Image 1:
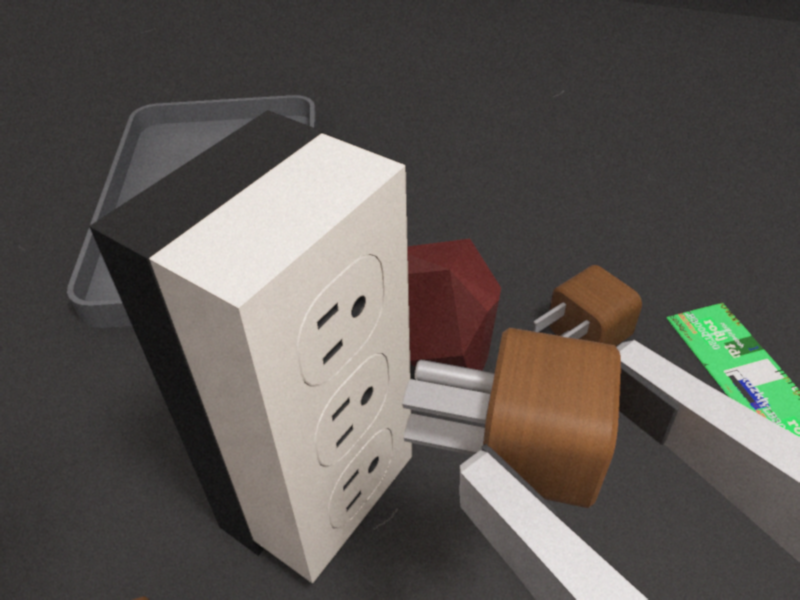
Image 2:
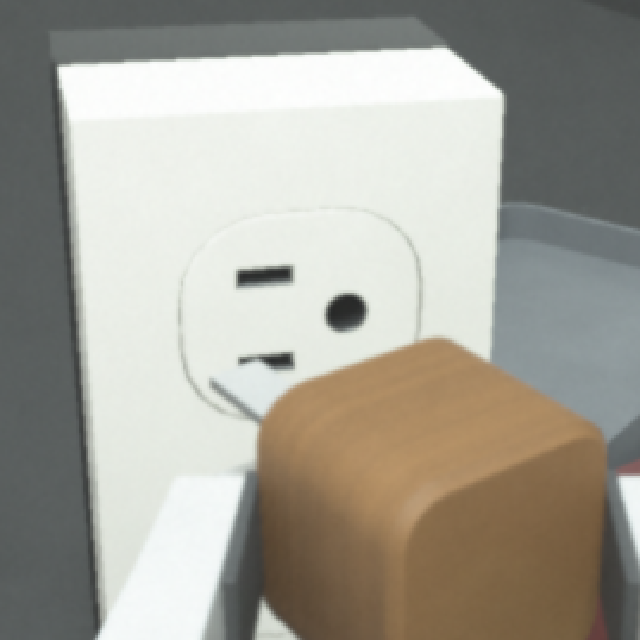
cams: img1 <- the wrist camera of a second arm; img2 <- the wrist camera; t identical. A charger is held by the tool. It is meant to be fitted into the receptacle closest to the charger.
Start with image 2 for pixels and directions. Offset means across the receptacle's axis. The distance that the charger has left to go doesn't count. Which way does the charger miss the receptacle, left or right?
left
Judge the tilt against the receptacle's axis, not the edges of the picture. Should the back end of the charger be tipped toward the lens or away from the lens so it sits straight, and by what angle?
Toward the lens, 8°
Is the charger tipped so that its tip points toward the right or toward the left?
Its tip points toward the left.
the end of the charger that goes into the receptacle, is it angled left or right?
left
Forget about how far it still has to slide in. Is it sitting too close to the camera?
Yes
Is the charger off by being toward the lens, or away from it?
Toward the lens, 4 mm.
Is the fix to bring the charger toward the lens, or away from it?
Away from the lens, 4 mm.
